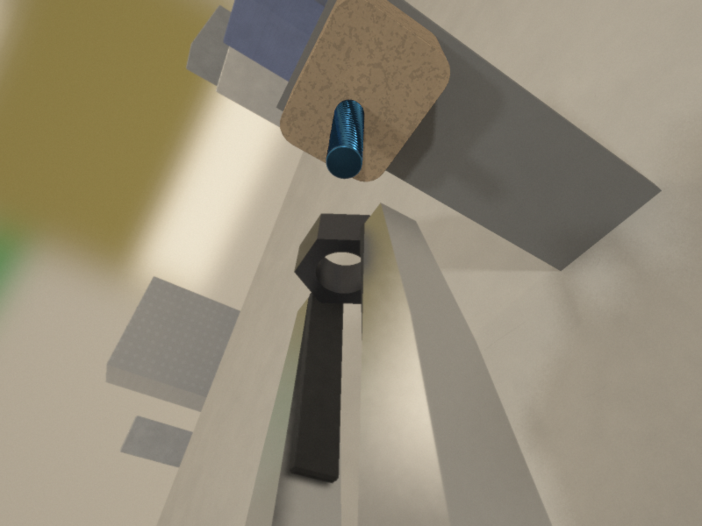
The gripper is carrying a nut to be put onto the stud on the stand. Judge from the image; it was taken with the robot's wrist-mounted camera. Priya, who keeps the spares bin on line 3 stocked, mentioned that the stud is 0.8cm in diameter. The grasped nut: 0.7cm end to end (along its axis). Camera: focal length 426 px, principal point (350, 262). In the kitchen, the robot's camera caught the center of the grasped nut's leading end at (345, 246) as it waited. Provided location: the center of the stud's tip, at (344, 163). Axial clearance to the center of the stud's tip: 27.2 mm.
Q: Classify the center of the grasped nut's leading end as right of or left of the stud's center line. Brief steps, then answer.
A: Leading end at (345, 246), stud at (344, 163)
Gap along the axis ≈ 27.2 mm
Pushed straight on, it lands at (351, 167)
Its miss has a component of 7.4 px right
Scale that way ≈ 4.74 px/mm
Offset = 7.4 / 4.74 = 1.6 mm
Final answer: right
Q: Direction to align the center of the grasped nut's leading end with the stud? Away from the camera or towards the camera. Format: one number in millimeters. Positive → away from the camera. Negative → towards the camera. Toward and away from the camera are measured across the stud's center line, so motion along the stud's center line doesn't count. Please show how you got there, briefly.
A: Leading end at (345, 246), stud at (344, 163)
Gap along the axis ≈ 27.2 mm
Pushed straight on, it lands at (351, 167)
Its miss has a component of 3.1 px away from the camera
Scale that way ≈ 4.32 px/mm
Offset = 3.1 / 4.32 = 0.7 mm
Final answer: -0.7
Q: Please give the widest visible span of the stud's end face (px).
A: 36 px
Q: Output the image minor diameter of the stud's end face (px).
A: 33 px
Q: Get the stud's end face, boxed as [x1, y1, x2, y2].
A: [326, 146, 362, 179]
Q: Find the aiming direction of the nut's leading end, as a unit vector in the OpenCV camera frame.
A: [0.04, -0.64, 0.76]
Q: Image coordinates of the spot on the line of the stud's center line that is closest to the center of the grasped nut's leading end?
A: (335, 241)
